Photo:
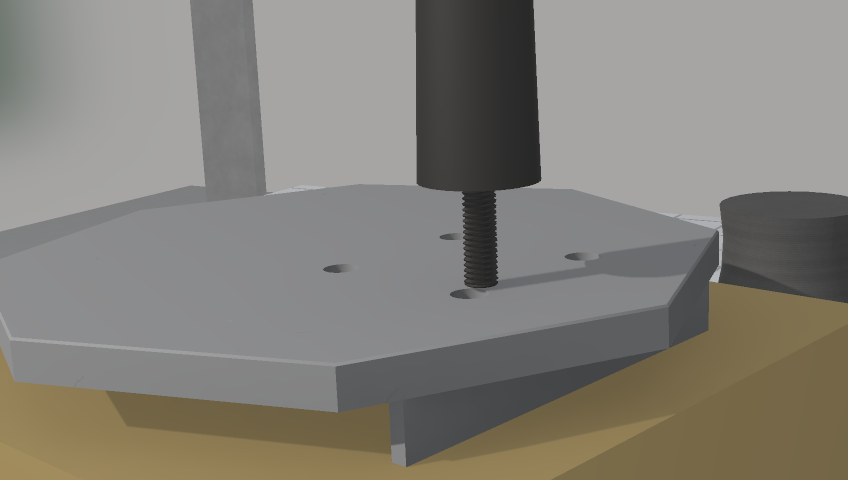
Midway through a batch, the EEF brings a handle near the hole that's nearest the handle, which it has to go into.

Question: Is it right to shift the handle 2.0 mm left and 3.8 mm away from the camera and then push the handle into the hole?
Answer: Not yet. That move goes the wrong way. Shift the handle 2.0 mm left and 3.8 mm toward the camera. Then push it straight in.

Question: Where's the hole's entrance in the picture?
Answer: [469, 293]

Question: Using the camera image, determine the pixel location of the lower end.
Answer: [481, 284]

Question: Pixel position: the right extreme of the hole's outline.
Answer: [489, 293]

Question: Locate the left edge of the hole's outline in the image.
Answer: [449, 294]

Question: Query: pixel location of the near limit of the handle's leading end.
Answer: [481, 288]

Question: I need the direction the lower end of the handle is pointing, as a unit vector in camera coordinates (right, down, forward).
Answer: [0.03, 0.98, 0.21]

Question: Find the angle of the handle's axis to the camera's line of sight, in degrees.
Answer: 76

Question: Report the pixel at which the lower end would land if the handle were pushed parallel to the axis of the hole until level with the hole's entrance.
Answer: [481, 287]
